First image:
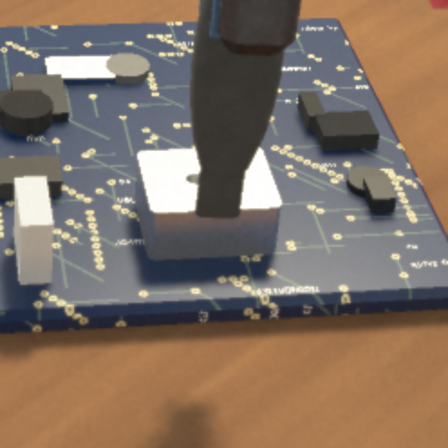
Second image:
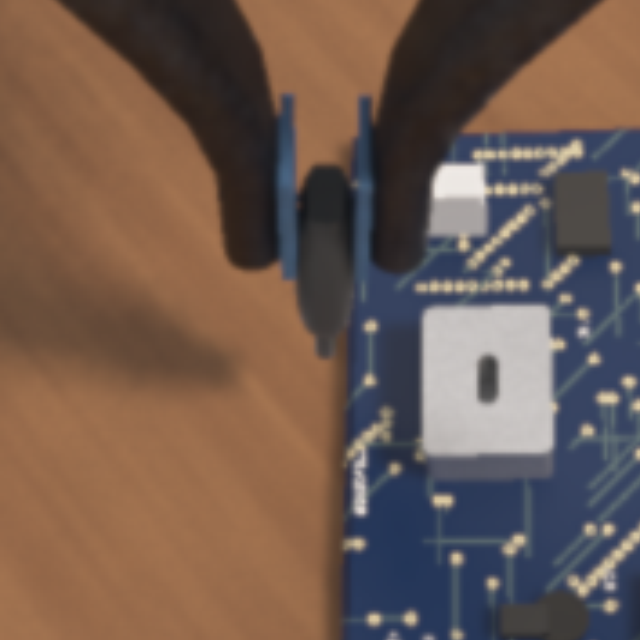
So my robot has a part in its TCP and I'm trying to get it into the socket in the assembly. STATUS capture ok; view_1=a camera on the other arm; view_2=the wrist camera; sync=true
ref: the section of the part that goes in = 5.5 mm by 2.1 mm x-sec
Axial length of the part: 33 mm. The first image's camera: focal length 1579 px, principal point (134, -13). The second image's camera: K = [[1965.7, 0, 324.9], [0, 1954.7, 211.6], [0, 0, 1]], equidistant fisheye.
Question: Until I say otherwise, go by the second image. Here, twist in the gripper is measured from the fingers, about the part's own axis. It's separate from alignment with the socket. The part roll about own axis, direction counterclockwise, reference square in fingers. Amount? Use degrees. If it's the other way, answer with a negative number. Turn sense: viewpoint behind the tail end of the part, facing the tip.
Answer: 0
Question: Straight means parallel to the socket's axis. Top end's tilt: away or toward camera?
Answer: toward
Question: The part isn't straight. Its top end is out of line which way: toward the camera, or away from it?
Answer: toward
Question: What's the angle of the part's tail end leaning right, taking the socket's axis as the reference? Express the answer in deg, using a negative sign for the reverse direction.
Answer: 6
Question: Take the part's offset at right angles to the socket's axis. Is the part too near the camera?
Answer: No
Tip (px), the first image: (217, 213)
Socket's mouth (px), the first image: (208, 178)
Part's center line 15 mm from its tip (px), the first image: (232, 98)
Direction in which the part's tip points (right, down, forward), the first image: [-0.10, 0.92, 0.37]
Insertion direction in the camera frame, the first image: [-0.05, 0.88, 0.48]
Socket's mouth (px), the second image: (487, 378)
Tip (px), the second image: (325, 335)
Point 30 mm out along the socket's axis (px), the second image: (475, 244)
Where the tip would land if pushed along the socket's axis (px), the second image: (332, 361)
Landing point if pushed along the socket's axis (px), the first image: (212, 258)
